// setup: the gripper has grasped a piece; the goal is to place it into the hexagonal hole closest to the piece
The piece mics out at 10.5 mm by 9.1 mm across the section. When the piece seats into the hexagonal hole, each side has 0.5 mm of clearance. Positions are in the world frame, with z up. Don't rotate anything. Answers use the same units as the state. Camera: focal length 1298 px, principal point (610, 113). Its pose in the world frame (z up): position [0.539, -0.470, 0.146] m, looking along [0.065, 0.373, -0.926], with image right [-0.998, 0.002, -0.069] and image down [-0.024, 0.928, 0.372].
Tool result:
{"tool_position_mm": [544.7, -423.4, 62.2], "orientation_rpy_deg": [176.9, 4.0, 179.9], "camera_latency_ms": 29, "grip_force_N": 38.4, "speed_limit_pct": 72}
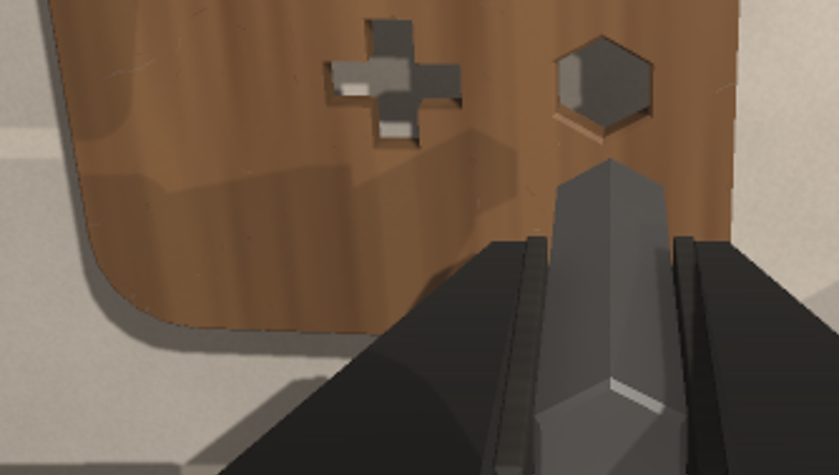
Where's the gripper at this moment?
[544.7, -423.4, 62.2]
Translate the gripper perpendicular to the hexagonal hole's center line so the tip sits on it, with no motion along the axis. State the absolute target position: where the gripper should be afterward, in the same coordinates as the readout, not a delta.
[547.6, -423.4, 62.2]
